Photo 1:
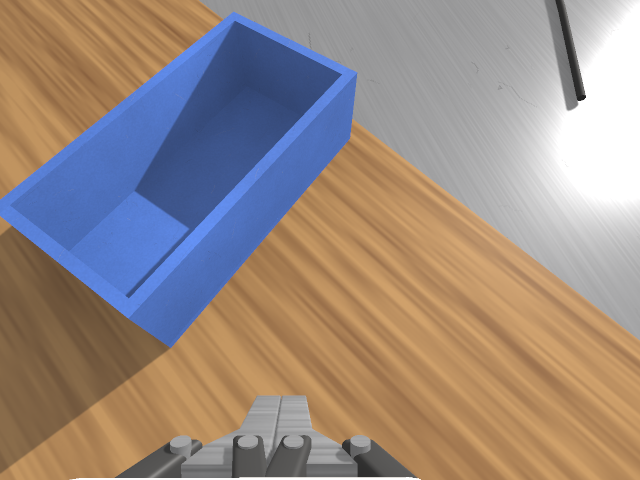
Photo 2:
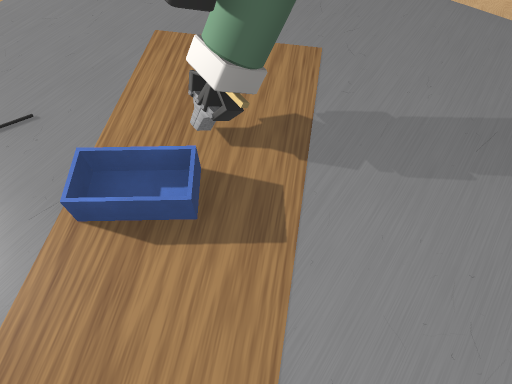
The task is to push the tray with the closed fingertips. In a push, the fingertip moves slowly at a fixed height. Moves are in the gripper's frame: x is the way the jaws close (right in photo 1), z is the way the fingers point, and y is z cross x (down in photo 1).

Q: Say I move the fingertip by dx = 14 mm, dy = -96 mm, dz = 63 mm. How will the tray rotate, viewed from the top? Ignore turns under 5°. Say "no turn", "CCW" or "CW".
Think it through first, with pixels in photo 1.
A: The push goes from [281, 426] to [325, 126].
In photo 1, it goes mostly up.
The center of mass is at [207, 173]. Projected to the push's height, it's at [209, 178].
The push's line passes right of the center of mass.
Pushing up, right of the center of mass, turns it counterclockwise.
Answer: CCW

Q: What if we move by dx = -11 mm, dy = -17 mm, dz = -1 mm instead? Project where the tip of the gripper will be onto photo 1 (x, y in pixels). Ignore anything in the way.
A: [241, 373]

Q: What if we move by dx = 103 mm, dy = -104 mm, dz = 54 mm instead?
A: [550, 103]
